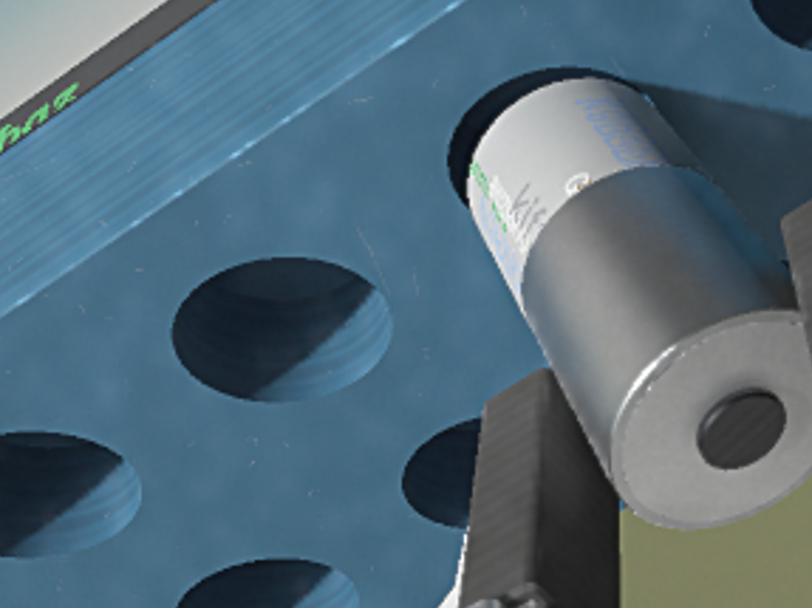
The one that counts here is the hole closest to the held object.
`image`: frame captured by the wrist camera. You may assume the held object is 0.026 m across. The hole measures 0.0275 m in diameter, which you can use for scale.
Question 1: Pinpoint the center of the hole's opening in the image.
(558, 154)
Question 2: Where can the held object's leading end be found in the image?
(571, 172)
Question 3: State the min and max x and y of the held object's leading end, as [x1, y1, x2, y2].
[467, 77, 668, 261]
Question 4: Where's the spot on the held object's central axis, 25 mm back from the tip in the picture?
(644, 281)
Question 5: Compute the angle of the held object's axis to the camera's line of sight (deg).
35
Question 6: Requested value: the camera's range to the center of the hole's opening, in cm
17.5 cm
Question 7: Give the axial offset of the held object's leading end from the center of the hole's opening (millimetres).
4.4
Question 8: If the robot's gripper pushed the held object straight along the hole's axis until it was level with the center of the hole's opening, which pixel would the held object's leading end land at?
(566, 149)
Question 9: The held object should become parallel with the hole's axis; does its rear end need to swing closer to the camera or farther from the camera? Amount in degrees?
8° farther
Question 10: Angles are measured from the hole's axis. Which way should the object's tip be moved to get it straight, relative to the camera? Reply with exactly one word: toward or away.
toward
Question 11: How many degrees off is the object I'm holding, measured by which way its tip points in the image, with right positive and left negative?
-12°
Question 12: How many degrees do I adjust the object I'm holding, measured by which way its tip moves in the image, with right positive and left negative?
12°
